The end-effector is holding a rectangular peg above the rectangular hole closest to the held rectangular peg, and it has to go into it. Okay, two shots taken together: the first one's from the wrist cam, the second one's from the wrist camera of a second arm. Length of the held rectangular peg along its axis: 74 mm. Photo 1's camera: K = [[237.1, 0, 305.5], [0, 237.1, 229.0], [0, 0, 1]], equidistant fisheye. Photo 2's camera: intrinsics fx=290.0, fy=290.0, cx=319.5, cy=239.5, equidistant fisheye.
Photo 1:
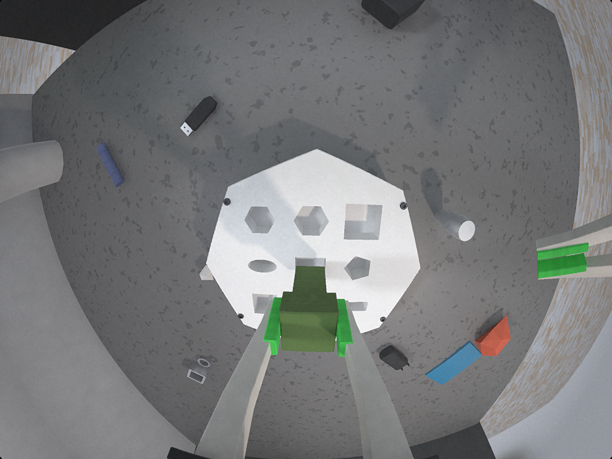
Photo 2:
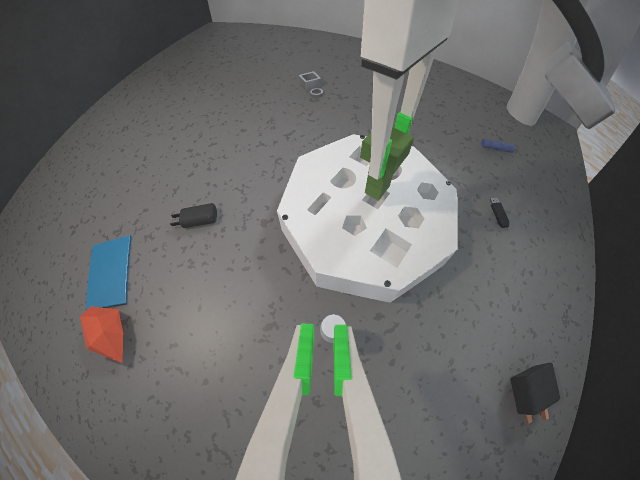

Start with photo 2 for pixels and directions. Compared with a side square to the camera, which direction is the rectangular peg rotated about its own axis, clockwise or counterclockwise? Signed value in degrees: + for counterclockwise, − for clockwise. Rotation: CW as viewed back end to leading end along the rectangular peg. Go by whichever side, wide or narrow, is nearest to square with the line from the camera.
-20

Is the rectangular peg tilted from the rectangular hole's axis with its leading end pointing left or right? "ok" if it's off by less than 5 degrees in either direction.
ok

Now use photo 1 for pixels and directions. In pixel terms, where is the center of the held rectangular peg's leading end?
[310, 274]

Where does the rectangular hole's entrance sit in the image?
[310, 267]

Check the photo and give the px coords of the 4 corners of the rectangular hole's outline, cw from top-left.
[295, 257], [325, 258], [324, 277], [295, 277]

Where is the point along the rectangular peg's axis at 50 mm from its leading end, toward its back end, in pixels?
[309, 310]

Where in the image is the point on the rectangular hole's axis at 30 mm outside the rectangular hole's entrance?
[309, 285]

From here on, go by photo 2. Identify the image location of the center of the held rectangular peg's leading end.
[377, 189]

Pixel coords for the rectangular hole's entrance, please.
[376, 196]

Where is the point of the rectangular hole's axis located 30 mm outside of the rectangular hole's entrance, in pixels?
[380, 179]

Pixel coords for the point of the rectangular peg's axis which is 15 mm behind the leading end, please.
[379, 180]

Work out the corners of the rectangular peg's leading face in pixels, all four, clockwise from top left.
[376, 178], [389, 186], [378, 201], [364, 192]

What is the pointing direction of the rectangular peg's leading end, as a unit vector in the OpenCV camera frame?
[0.02, 0.47, 0.88]

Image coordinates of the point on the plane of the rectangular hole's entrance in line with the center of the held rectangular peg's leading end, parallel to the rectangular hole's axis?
[375, 196]

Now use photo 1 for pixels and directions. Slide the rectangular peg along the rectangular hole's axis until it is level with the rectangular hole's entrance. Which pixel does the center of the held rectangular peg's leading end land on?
[310, 268]
